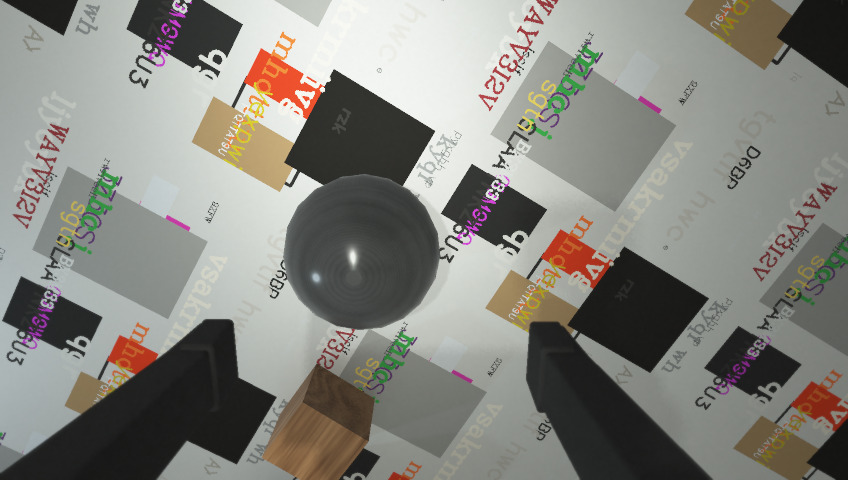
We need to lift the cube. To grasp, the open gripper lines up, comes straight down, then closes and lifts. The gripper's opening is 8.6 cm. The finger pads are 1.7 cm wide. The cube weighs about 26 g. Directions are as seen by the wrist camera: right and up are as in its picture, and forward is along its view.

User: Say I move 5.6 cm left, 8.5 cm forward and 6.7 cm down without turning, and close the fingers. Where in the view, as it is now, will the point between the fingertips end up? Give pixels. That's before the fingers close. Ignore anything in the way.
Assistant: (271, 461)

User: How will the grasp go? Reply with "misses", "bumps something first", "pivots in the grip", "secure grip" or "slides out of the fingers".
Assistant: misses
